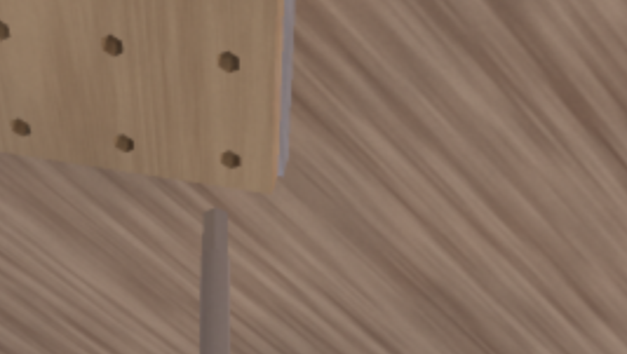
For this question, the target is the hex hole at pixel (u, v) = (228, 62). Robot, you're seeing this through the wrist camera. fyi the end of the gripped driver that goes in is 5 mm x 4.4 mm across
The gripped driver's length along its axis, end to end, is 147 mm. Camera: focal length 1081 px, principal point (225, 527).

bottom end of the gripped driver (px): (215, 216)
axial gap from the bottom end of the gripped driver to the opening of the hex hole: 45.2 mm
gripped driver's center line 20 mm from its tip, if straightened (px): (187, 301)
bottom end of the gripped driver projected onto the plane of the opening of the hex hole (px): (269, 53)
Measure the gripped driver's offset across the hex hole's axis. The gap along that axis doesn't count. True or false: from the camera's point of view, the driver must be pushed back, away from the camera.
True
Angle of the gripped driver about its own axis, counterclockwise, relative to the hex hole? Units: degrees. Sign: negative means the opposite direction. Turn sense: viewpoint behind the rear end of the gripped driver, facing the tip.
-1
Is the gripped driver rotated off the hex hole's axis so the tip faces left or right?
left
